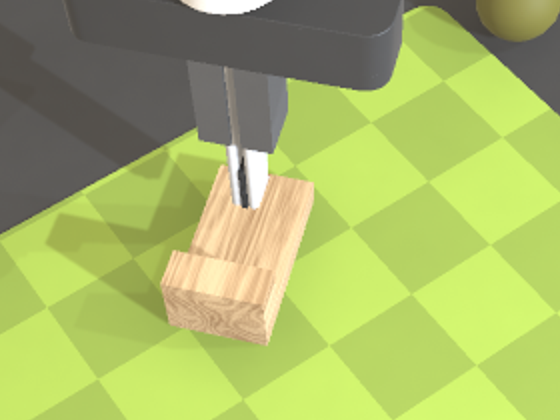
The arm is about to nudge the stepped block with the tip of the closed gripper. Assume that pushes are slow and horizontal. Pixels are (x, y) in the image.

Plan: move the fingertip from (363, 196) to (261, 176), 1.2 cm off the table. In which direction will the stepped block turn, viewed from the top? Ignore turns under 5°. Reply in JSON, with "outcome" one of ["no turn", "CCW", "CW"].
{"outcome": "CCW"}

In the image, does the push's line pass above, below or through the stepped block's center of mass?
Above it

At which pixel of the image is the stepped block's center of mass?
(237, 261)
